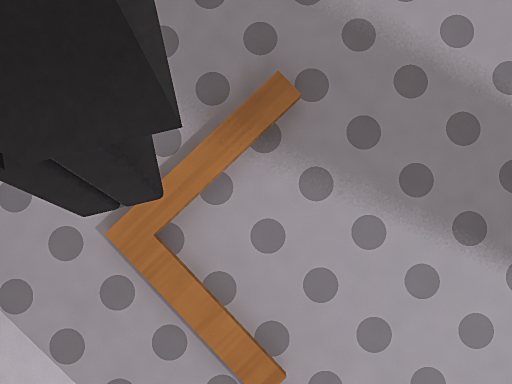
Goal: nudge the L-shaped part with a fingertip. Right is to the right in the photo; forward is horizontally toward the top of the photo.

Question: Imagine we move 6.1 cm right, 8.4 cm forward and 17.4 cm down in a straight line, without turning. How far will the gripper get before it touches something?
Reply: All the way
